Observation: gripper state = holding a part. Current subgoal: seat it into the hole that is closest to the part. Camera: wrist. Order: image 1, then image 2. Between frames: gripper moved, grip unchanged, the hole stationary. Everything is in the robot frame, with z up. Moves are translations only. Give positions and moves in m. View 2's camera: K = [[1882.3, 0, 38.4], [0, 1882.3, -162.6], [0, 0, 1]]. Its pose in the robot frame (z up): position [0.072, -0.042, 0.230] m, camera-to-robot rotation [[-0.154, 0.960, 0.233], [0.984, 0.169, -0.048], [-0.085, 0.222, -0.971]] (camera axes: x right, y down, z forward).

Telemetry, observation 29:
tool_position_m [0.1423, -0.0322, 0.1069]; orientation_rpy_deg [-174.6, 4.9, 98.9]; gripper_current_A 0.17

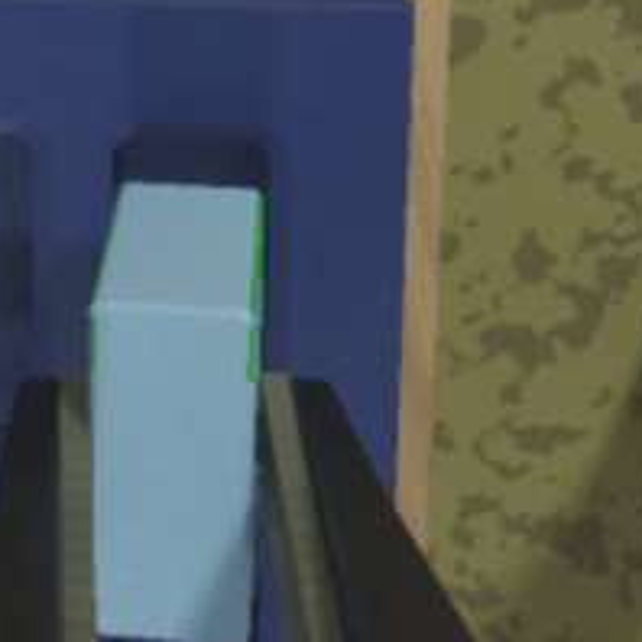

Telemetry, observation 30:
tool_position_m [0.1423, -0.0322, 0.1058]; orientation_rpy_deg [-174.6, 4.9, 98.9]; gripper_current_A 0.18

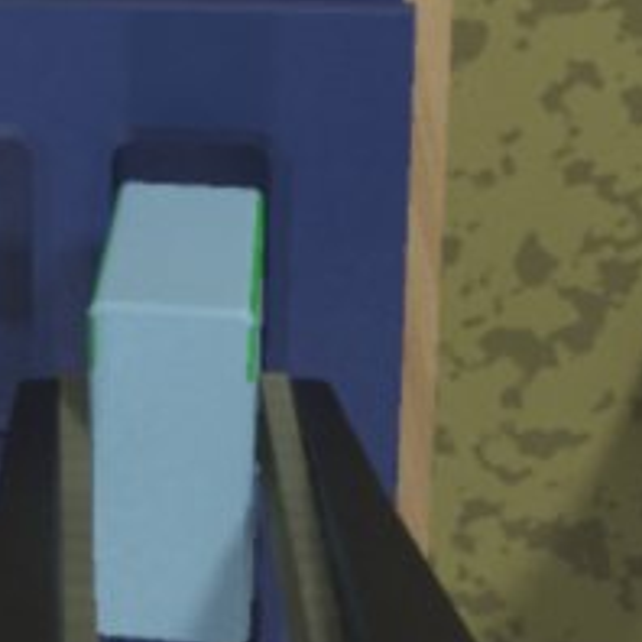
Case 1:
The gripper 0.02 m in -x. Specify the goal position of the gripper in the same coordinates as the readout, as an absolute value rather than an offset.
[0.1223, -0.0322, 0.1058]
